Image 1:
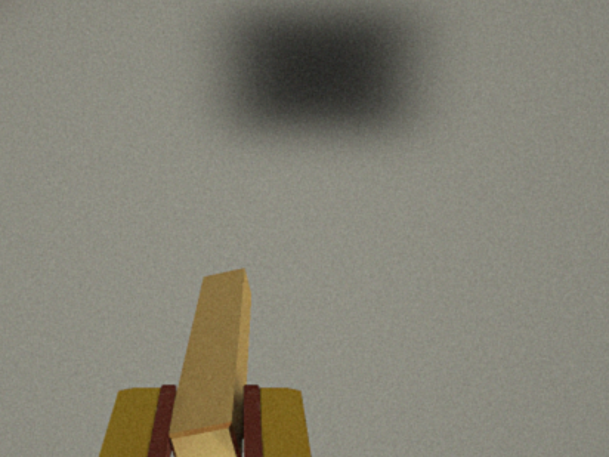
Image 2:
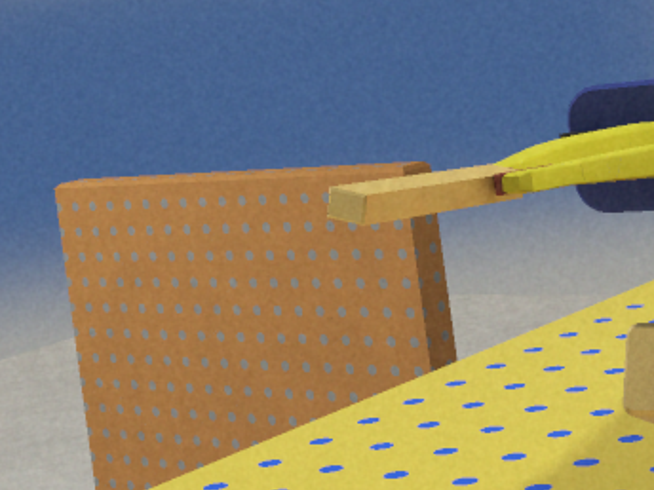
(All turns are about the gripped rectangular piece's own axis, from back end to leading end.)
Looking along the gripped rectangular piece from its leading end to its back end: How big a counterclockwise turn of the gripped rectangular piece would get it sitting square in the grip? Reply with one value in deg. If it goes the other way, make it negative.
+13.5
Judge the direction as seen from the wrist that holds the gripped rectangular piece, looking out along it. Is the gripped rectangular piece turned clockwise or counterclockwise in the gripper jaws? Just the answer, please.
counterclockwise
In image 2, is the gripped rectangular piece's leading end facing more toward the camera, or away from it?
toward
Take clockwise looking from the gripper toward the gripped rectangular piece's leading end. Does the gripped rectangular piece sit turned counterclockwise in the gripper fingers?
yes
